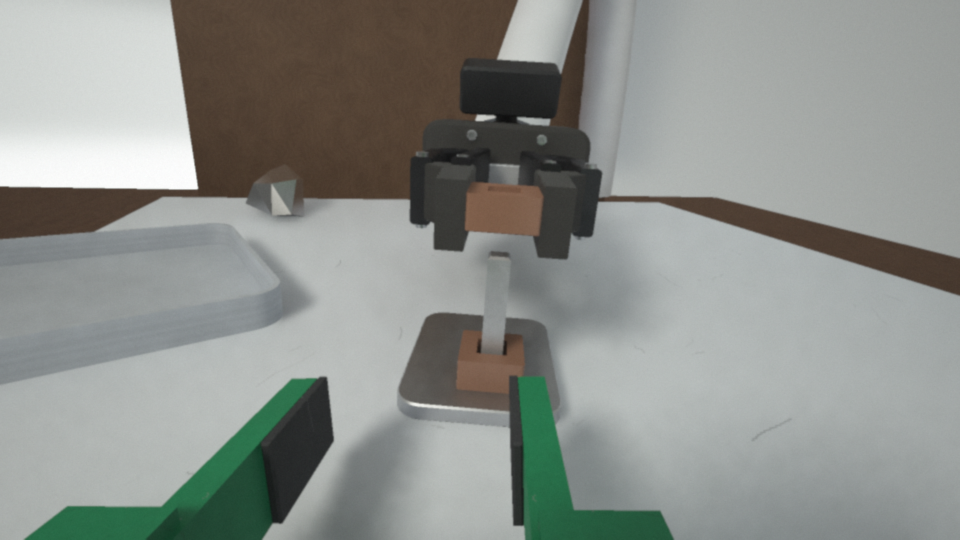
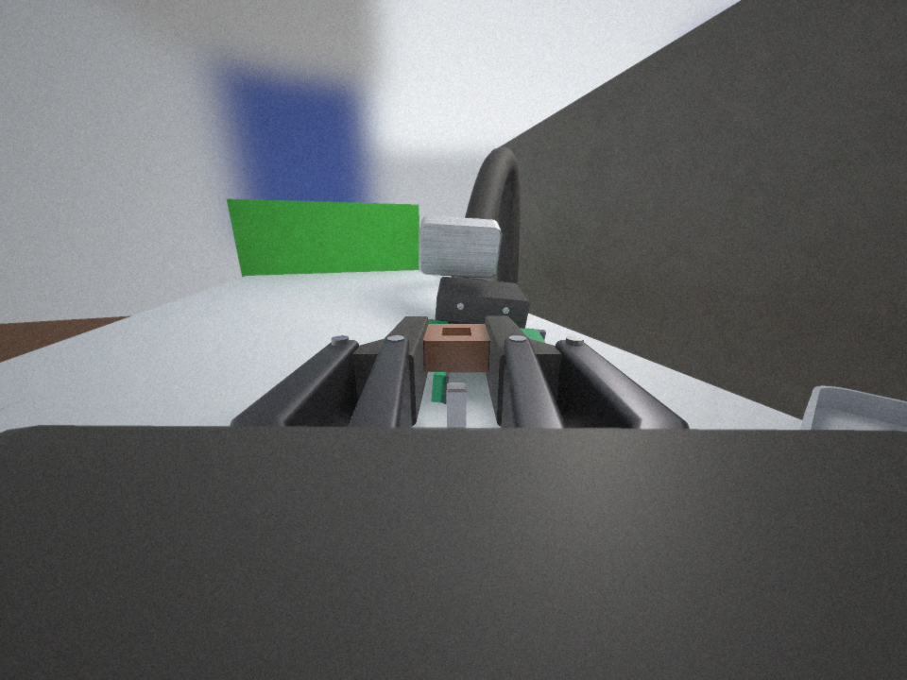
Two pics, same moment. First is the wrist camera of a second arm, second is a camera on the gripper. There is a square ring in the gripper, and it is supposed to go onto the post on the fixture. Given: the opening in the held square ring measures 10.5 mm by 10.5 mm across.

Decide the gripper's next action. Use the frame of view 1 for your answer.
It's lined up and straight, so slide it straight on.
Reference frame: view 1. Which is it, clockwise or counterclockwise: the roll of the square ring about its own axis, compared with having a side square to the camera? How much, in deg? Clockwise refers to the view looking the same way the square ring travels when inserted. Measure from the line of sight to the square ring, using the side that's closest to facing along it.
Counterclockwise, 0.9 degrees
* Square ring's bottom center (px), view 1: (502, 225)
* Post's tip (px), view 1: (499, 254)
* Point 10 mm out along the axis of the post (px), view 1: (502, 224)
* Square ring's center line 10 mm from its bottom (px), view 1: (504, 193)
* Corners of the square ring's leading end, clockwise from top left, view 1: (469, 215), (534, 220), (539, 236), (464, 231)
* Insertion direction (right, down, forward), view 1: [-0.06, 0.94, 0.33]
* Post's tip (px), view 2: (456, 385)
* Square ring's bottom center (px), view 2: (456, 360)
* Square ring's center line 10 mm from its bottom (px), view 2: (456, 335)
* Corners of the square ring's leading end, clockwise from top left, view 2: (429, 350), (483, 351), (489, 372), (423, 372)
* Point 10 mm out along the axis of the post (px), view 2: (456, 361)
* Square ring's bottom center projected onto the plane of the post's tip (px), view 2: (456, 384)
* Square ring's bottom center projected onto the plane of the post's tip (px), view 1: (499, 254)
